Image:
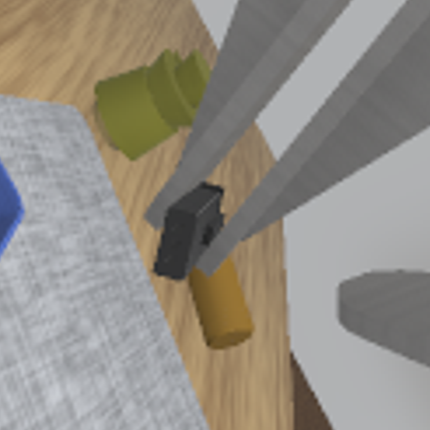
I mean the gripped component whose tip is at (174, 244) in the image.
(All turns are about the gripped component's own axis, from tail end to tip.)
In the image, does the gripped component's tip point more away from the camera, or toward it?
Toward
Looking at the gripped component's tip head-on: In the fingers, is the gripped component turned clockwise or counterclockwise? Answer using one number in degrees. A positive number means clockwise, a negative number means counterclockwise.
-26
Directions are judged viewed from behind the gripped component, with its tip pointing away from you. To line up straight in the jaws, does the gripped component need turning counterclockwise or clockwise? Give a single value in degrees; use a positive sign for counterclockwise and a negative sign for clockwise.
26
